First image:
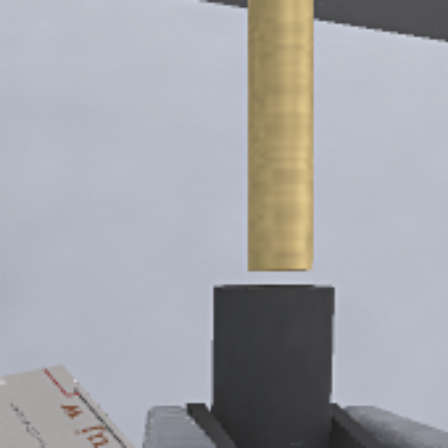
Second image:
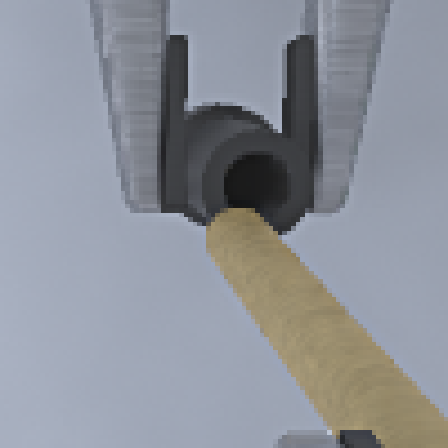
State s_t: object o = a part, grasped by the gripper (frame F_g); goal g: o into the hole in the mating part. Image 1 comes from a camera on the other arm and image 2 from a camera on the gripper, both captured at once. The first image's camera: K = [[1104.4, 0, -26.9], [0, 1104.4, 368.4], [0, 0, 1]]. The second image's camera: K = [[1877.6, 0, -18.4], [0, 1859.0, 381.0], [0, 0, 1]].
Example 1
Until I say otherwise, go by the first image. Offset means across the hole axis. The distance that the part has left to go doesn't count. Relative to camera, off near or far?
Far
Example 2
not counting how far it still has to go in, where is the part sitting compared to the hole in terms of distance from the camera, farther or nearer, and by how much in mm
farther, 6.2 mm
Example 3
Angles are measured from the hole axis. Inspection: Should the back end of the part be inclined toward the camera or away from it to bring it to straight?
The back end should be inclined 3.9° toward the camera.
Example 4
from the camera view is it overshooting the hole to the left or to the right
to the right
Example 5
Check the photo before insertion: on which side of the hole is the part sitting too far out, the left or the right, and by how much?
The right, 0.6 mm
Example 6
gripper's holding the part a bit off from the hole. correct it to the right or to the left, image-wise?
to the left
